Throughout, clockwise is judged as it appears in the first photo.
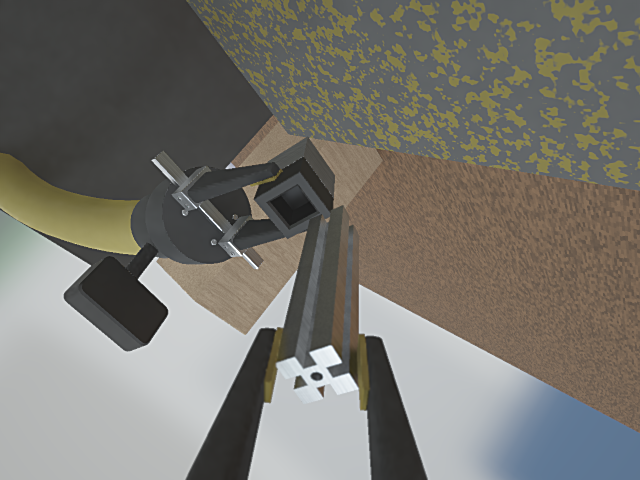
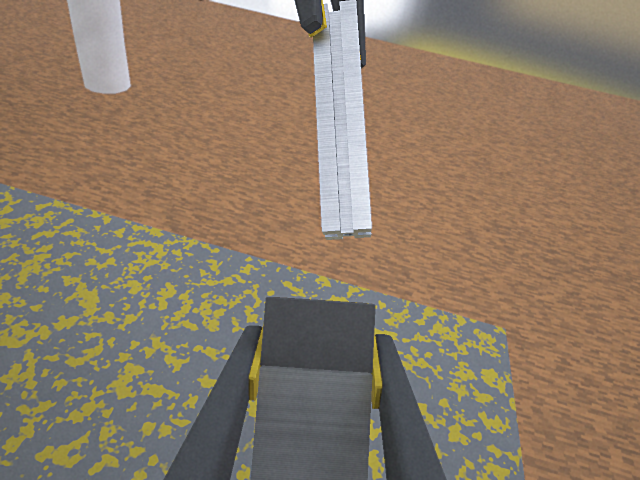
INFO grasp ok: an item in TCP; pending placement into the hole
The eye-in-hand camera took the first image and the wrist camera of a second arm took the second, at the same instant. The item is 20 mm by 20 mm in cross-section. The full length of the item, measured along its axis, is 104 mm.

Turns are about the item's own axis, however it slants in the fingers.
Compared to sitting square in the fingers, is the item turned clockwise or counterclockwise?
Counterclockwise
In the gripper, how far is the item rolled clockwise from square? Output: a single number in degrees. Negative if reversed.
-30
